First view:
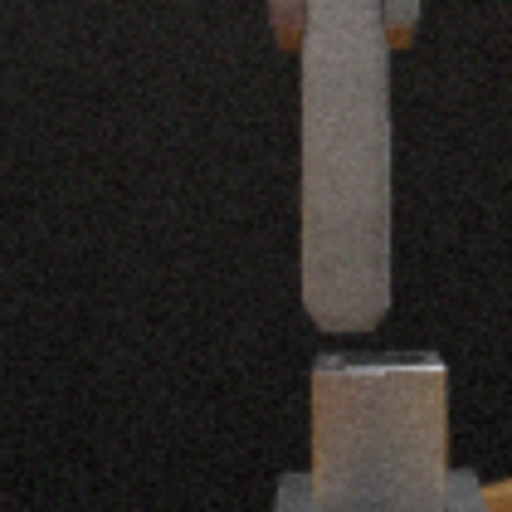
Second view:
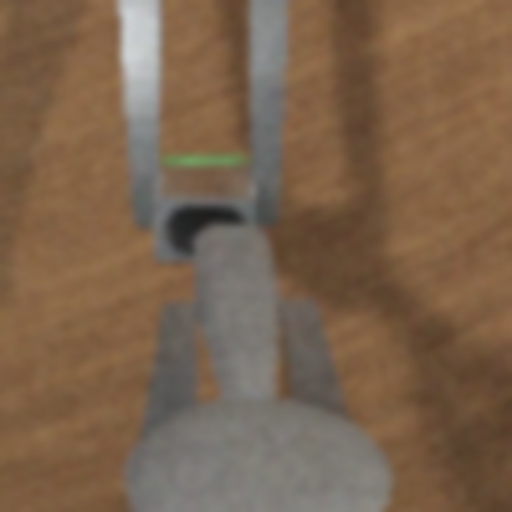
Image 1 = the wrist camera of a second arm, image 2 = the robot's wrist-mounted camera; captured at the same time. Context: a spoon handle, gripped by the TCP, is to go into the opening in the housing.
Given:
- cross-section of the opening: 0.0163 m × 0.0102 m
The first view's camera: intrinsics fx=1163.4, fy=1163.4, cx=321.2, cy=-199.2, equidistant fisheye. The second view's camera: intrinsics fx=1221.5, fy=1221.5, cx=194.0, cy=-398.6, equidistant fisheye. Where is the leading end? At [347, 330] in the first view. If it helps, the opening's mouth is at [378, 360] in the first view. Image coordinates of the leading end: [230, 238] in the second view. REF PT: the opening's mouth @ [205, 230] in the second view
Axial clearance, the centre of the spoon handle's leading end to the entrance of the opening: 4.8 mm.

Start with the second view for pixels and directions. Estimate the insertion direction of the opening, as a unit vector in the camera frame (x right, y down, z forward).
[0.00, 0.27, 0.96]
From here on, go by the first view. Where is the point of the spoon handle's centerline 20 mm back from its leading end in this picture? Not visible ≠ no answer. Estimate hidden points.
[346, 203]
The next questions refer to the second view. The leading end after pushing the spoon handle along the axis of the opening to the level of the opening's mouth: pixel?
[230, 232]
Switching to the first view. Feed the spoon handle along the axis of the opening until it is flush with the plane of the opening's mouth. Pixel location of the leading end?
[347, 360]
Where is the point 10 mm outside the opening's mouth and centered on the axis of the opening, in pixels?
[377, 297]
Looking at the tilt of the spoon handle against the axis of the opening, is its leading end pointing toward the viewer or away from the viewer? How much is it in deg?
0°
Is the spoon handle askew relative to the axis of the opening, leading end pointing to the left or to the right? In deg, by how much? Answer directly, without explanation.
0°
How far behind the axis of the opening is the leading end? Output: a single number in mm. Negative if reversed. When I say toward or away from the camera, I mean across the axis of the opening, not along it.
0
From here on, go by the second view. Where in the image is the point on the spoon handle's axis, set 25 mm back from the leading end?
[234, 274]
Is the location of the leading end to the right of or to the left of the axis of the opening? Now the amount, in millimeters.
right, 5 mm
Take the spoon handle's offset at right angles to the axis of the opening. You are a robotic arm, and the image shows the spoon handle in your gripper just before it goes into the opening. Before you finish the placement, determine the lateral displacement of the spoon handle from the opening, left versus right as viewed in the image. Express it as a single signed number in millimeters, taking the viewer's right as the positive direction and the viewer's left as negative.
+5 mm
